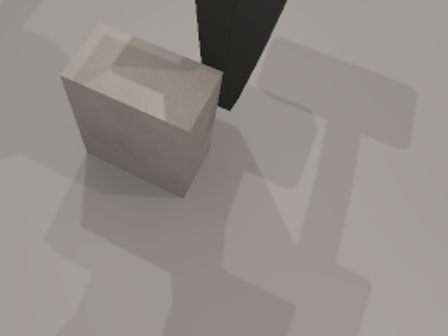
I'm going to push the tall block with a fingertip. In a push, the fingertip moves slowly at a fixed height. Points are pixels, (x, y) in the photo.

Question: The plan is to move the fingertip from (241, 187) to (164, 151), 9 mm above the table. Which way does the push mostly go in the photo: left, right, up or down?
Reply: left

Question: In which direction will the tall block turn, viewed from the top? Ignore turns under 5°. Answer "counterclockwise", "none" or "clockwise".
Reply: none
